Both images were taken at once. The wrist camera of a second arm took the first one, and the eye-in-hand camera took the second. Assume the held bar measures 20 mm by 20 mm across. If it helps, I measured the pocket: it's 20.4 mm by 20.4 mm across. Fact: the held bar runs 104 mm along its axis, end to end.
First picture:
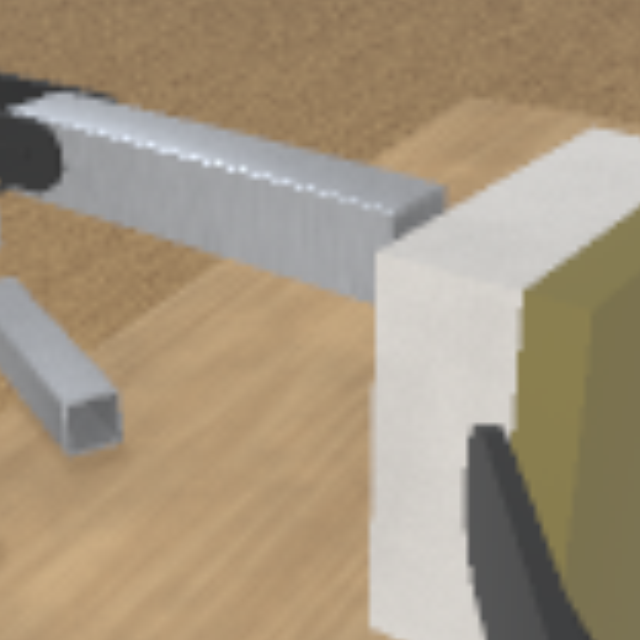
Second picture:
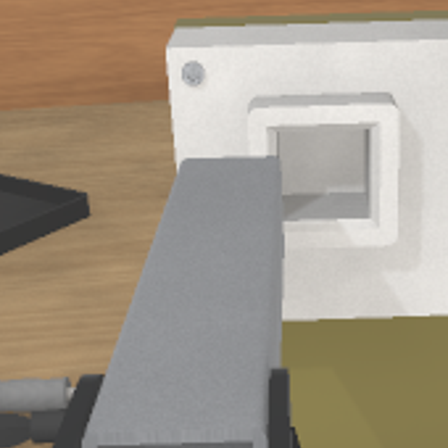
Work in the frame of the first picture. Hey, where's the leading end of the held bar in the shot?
(417, 246)
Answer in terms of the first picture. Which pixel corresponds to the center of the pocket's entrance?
(451, 312)
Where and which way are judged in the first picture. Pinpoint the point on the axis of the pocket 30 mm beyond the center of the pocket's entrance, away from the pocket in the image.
(310, 271)
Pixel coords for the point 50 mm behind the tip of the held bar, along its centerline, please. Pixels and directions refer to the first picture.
(214, 189)
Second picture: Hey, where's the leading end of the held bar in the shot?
(233, 205)
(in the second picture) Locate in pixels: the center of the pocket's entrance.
(324, 179)
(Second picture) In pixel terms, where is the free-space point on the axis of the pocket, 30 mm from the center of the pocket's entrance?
(330, 228)
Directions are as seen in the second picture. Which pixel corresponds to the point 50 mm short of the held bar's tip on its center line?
(215, 307)
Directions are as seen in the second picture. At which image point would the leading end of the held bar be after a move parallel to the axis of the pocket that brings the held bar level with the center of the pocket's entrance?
(237, 176)
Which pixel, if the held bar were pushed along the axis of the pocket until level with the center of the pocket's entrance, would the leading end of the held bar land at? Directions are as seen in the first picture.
(503, 269)
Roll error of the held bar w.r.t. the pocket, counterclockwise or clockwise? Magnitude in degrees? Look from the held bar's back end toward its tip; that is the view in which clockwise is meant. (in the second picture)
0°
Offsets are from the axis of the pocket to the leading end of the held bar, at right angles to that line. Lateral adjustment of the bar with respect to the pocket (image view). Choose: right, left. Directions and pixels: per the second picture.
Right
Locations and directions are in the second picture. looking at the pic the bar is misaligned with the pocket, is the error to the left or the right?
to the left
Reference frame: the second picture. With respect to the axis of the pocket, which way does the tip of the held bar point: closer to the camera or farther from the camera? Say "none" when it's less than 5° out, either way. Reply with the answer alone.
none
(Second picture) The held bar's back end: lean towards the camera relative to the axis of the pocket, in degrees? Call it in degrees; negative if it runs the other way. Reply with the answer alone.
1
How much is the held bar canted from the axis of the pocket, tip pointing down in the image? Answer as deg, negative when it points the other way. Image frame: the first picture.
1
